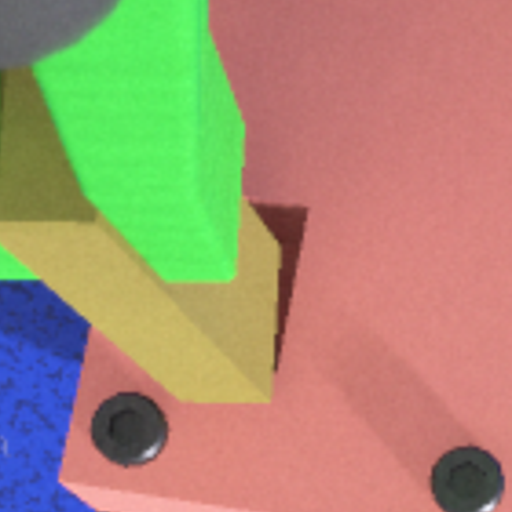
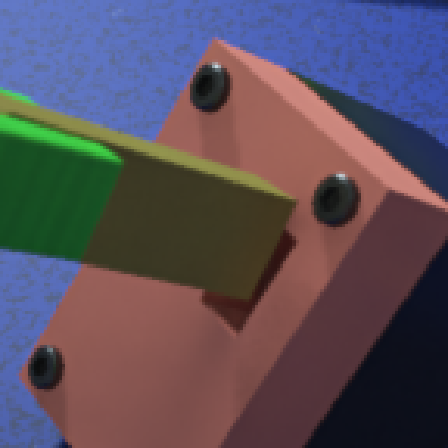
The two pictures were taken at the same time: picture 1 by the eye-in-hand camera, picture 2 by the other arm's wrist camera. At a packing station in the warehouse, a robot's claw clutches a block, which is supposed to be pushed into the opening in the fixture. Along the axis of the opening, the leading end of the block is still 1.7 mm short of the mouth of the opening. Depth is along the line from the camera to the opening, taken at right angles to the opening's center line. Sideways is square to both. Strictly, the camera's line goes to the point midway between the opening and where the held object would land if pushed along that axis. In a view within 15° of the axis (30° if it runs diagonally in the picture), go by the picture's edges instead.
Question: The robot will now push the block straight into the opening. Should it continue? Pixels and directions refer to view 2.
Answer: No. Swing the block's tail end 4° away from the camera, pivoting on its tip. Turn it 8° clockwise, as seen from its tail end. Move the block 4 mm down in the image and 1 mm away from the camera. Then guide it straight in.

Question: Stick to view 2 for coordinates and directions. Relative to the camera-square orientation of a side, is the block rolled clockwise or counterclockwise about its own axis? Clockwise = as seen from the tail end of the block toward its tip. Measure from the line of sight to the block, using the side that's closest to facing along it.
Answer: clockwise

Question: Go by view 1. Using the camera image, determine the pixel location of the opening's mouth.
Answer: [242, 280]

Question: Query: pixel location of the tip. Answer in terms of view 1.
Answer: [232, 325]

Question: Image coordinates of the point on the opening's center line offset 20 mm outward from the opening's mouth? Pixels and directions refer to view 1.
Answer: [204, 216]

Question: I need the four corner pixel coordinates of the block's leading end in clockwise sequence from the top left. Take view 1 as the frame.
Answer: [199, 254], [274, 254], [266, 397], [190, 396]

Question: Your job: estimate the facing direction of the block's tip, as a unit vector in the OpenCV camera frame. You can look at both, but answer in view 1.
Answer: [0.02, 0.19, 0.98]

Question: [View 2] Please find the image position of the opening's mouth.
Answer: [247, 271]

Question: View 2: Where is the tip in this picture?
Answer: [256, 238]

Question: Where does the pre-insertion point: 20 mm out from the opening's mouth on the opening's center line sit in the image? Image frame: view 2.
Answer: [142, 241]

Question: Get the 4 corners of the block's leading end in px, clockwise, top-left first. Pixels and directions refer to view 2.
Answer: [261, 182], [295, 204], [250, 294], [218, 271]

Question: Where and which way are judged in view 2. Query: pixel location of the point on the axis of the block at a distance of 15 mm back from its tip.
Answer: [183, 219]

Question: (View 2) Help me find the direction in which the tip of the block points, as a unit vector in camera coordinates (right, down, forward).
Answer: [0.66, 0.06, 0.75]

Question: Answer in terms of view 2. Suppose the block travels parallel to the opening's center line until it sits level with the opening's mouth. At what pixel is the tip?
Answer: [264, 241]

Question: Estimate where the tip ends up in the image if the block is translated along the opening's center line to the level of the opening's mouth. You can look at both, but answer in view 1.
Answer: [235, 330]

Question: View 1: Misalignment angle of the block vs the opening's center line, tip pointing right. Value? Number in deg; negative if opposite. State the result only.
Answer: +3

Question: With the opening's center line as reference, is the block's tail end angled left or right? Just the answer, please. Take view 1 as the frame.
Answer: left

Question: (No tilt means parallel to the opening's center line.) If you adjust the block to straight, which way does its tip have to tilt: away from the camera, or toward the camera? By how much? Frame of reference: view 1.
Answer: Away from the camera, 3 degrees

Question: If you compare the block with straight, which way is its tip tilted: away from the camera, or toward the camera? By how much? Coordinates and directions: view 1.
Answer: Toward the camera, 3 degrees
